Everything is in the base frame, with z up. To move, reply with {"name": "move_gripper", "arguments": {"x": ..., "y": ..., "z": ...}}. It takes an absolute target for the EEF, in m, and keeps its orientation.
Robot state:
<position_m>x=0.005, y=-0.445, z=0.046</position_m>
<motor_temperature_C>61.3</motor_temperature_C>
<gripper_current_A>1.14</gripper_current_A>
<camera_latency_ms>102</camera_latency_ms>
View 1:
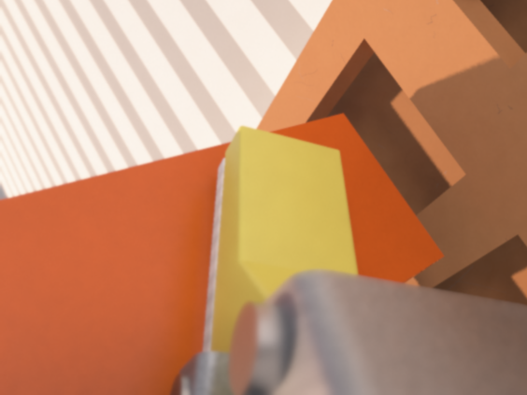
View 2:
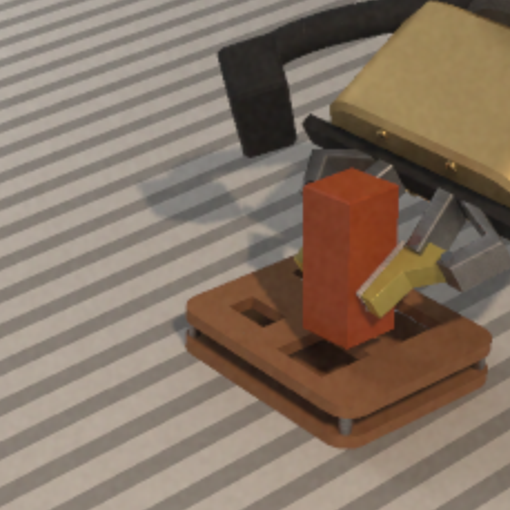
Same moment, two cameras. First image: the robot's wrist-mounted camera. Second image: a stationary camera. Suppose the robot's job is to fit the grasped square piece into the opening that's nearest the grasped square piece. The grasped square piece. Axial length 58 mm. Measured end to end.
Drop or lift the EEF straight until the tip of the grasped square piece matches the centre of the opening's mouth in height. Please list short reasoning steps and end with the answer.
Now at x=0.005, y=-0.445, z=0.046
Move by x=0.000, y=0.000, z=-0.008
x: 0.005 + 0.000 = 0.005
y: -0.445 + 0.000 = -0.445
z: 0.046 - 0.008 = 0.038
=> {"name": "move_gripper", "arguments": {"x": 0.005, "y": -0.445, "z": 0.038}}

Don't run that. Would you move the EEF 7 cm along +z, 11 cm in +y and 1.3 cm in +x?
{"name": "move_gripper", "arguments": {"x": 0.018, "y": -0.335, "z": 0.116}}
